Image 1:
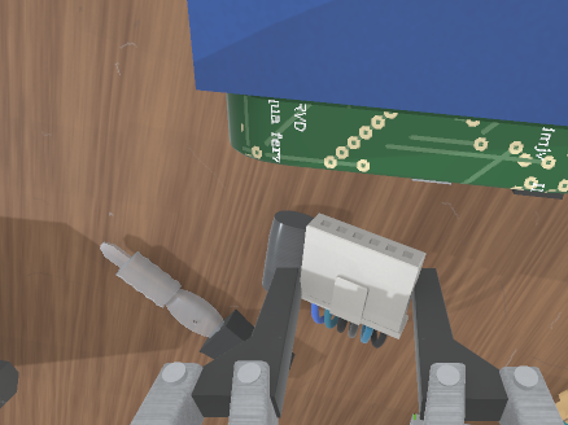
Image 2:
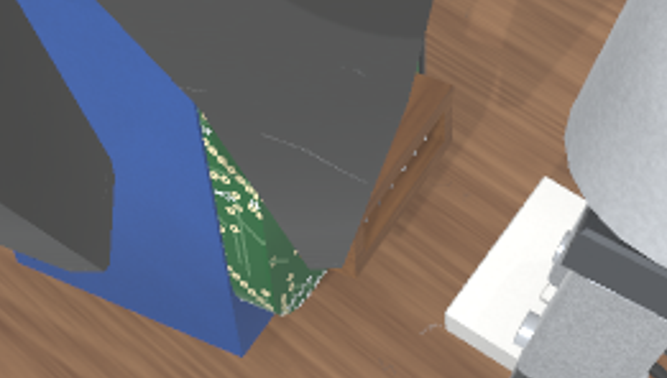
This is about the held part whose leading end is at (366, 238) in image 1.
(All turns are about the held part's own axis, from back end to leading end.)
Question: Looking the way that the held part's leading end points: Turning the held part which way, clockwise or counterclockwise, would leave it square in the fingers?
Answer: clockwise

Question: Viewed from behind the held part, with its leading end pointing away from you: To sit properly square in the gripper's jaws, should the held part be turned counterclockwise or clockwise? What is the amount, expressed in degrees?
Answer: clockwise, 20°

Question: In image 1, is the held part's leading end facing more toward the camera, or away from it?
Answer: toward
